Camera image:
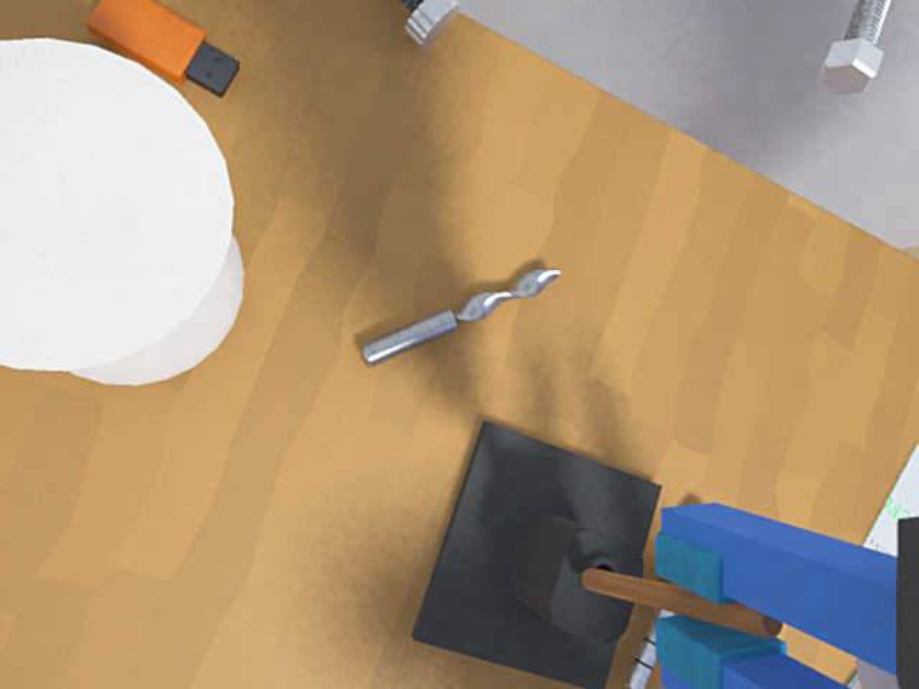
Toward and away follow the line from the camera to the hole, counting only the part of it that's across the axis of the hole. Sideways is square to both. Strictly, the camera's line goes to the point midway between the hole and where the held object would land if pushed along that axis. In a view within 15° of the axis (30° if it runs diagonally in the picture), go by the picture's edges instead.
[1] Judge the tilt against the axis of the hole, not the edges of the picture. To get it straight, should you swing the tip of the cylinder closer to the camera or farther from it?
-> closer
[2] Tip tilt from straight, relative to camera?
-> 5° away from the camera.
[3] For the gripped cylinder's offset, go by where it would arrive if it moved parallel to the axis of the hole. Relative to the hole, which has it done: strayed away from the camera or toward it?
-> toward
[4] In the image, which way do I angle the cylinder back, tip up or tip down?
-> Tip up
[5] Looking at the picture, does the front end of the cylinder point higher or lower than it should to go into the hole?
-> lower
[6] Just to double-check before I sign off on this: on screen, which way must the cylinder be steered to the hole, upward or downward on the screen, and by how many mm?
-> Upward, 2 mm
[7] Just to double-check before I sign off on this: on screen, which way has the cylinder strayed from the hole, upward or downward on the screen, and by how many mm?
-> Downward, 2 mm
